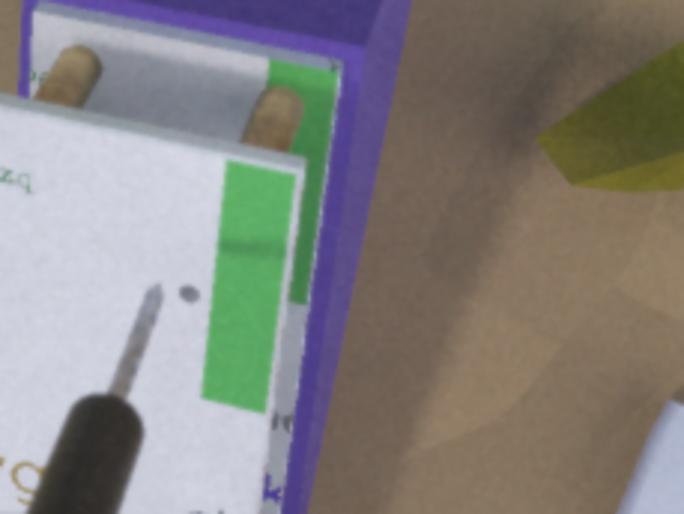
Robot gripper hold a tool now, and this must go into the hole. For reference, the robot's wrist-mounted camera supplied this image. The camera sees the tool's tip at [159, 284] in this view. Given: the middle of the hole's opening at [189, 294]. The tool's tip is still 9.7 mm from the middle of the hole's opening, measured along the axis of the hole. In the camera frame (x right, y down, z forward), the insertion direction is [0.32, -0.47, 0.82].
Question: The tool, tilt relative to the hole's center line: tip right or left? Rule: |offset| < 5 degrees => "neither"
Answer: neither
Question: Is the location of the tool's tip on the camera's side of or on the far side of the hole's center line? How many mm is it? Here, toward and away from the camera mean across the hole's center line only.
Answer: Camera's side, 7.6 mm
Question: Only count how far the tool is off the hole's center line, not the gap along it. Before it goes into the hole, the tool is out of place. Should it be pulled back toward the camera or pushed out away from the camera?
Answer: Pushed out
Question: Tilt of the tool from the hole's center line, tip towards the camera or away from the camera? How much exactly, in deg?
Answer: Away, 14 degrees
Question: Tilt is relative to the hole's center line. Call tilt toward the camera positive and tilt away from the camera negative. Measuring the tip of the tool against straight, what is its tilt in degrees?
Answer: -14°
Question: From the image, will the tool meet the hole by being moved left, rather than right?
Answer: No
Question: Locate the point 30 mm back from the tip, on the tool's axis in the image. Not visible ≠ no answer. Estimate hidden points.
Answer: [101, 437]
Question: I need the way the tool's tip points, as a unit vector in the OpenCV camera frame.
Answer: [0.22, -0.28, 0.93]
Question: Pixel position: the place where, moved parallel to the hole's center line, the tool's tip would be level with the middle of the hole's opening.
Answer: [185, 226]
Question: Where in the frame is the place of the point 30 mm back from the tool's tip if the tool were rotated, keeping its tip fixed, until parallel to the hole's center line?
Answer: [64, 497]
